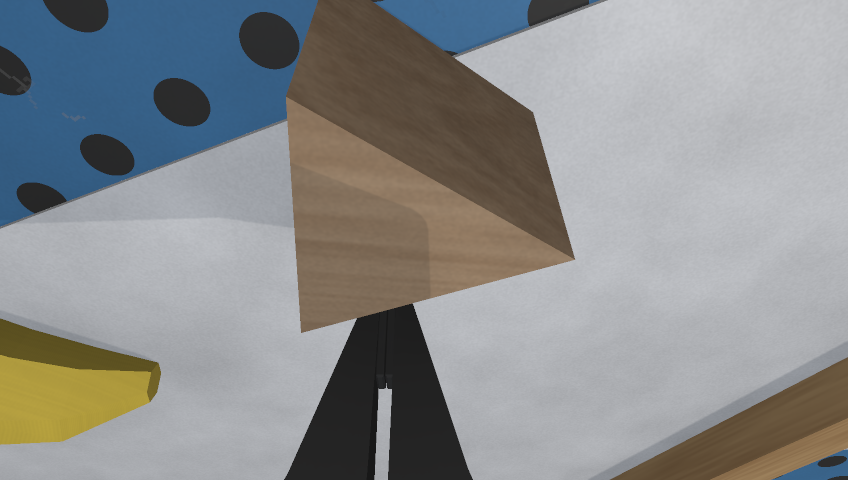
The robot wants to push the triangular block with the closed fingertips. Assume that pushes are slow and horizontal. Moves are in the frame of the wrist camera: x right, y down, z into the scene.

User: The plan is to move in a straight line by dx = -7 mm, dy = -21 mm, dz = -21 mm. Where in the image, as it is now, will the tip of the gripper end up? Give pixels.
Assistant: [341, 204]

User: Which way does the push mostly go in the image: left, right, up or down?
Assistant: up

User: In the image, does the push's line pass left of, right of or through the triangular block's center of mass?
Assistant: Left of it

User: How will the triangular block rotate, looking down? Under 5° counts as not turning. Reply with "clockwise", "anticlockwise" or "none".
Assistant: clockwise

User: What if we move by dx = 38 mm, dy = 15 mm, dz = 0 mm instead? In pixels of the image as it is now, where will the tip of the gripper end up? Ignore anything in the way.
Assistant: [562, 376]
